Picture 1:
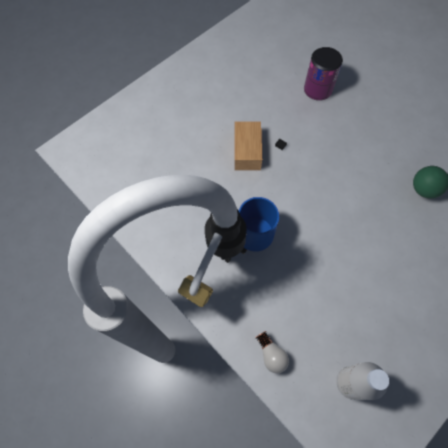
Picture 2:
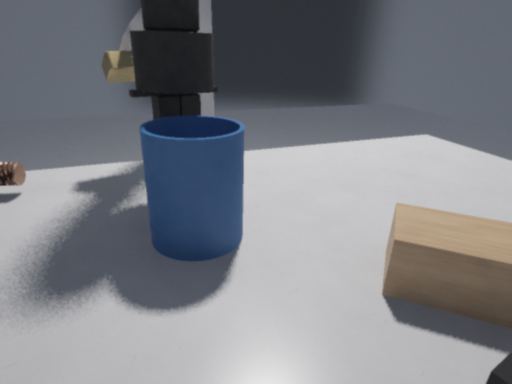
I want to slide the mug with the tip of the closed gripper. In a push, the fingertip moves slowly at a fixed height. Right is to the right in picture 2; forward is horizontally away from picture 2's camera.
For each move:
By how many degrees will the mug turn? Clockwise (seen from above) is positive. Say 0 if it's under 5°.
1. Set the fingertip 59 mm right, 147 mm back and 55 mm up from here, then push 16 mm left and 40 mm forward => 0
